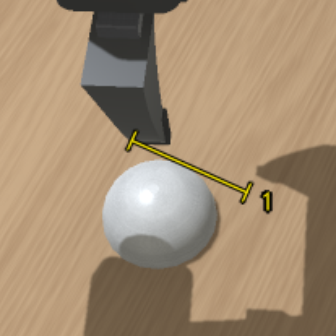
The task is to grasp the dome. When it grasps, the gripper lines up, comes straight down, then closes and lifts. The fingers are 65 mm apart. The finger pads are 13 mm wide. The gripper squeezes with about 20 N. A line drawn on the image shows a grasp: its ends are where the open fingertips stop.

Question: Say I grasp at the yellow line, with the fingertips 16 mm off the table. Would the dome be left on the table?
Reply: Yes
